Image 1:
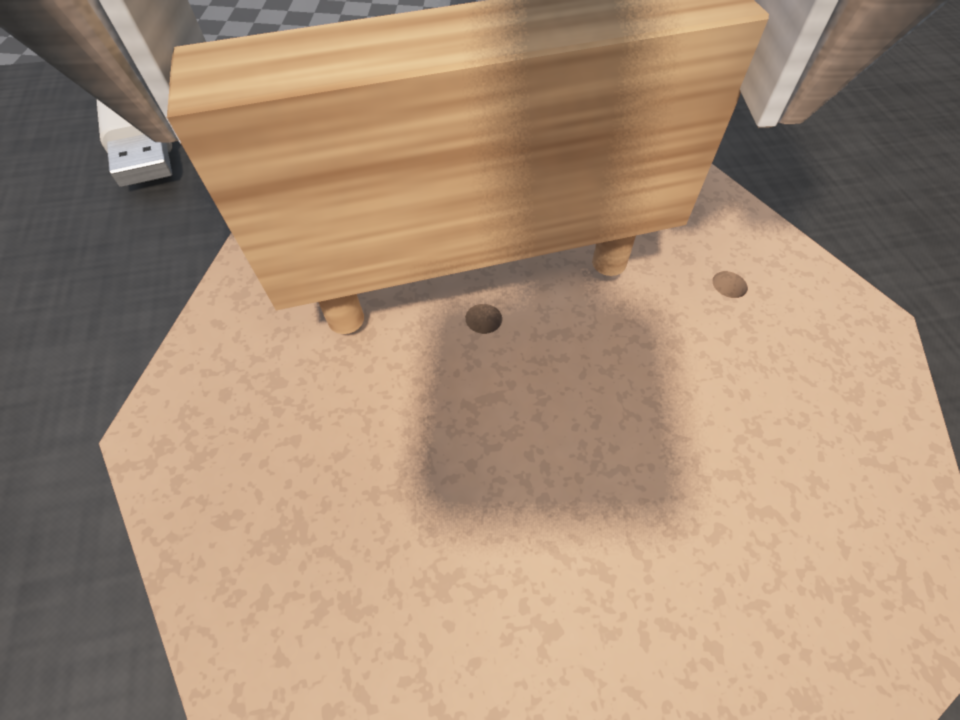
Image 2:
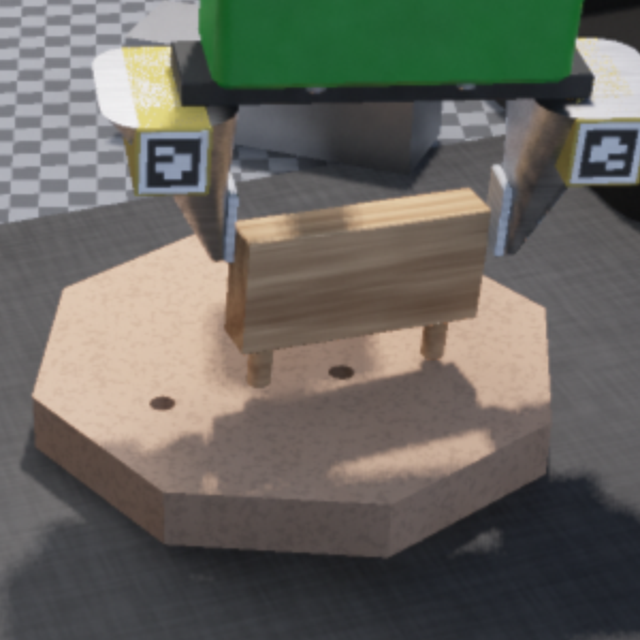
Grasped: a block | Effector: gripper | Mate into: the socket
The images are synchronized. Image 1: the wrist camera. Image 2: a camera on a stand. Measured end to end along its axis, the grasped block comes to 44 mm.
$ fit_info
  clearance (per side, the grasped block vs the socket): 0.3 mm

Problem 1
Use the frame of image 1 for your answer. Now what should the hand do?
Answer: Tilt the block's upper end 3.0° right, pivoting on its bottom. Turn it 3.4° clockwise, as seen from its upper end. Move the block 23 mm right and 7 mm away from the camera. Then slide it straight in.

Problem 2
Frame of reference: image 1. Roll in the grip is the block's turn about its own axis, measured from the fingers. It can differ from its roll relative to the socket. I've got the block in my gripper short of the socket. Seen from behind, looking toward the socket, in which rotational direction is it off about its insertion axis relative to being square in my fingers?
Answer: Counter-clockwise

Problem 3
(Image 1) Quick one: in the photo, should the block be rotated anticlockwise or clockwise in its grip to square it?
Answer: It should be rotated clockwise in its grip.

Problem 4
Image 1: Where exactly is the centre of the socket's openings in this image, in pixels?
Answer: (610, 300)

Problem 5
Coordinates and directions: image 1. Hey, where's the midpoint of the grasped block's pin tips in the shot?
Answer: (481, 292)

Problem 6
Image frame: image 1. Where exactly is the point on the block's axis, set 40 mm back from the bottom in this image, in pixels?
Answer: (475, 64)

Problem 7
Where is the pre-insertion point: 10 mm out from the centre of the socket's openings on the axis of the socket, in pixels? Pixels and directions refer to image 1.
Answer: (625, 263)

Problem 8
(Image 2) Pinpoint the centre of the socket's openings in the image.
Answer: (252, 387)

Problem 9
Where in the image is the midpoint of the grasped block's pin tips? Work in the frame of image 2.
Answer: (346, 368)

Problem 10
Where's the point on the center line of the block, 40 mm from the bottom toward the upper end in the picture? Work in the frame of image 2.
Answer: (361, 229)

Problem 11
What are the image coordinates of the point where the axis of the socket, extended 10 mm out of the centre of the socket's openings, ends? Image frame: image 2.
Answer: (253, 354)

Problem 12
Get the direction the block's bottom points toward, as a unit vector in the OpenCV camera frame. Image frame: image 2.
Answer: [0.00, 0.81, 0.58]

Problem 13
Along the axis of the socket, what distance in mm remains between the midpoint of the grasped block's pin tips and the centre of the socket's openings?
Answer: 3 mm

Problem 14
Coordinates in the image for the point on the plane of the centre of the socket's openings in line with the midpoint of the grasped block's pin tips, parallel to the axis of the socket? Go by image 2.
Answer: (345, 379)

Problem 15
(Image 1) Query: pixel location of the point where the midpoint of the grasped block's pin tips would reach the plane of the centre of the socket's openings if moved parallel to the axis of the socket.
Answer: (480, 303)

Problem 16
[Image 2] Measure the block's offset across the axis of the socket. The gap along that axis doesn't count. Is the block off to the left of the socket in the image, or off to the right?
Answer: It's off to the right.
